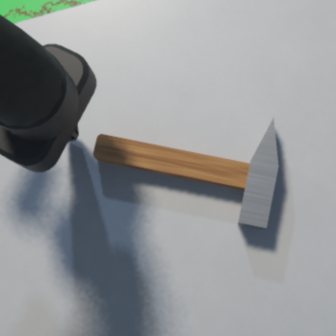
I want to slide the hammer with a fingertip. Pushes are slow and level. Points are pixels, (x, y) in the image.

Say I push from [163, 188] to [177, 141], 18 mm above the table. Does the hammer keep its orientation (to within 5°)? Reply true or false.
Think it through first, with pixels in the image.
In the image, it goes mostly up.
The center of mass is at [252, 181].
The push's line passes left of the center of mass.
Pushing up, left of the center of mass, turns it clockwise.
Answer: false
